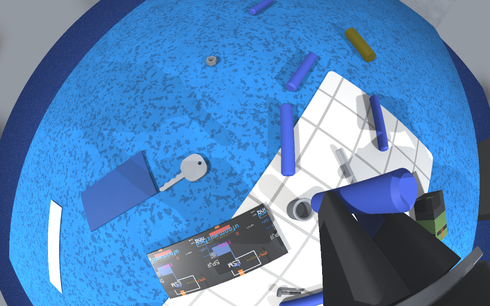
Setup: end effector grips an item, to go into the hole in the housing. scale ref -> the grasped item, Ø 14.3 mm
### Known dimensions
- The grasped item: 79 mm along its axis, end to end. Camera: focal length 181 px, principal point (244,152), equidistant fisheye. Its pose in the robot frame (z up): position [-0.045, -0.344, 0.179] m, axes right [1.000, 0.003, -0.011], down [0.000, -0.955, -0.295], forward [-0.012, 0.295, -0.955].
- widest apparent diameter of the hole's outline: 17 px
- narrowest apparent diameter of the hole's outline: 16 px
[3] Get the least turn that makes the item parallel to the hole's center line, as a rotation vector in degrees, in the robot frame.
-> [0, 0, 0]
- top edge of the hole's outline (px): (304,201)
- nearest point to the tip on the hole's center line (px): (319,209)
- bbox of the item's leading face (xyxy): [312, 195, 325, 210]
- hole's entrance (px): (304,209)
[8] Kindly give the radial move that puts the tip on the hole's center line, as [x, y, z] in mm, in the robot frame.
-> [-0.1, -4.8, 0.0]
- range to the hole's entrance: 16.1 cm
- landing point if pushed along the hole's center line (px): (304,204)
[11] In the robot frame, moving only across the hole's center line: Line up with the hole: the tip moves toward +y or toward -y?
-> -y
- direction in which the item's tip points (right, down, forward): [0.01, 0.30, 0.96]
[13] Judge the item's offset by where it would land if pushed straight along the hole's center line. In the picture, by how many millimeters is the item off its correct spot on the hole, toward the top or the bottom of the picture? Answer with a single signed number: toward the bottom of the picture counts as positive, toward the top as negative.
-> -4.8 mm
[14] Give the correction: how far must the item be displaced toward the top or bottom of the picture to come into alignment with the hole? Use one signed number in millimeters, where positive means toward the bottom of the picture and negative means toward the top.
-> +4.8 mm
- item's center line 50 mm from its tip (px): (360,197)
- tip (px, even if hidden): (319,203)
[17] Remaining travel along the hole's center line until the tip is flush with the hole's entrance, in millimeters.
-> Unclear at this size: probably 22 to 39 mm. A closer look would settle it.
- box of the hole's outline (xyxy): [296, 201, 312, 218]
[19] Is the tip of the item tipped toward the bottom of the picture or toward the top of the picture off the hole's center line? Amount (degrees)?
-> 0°
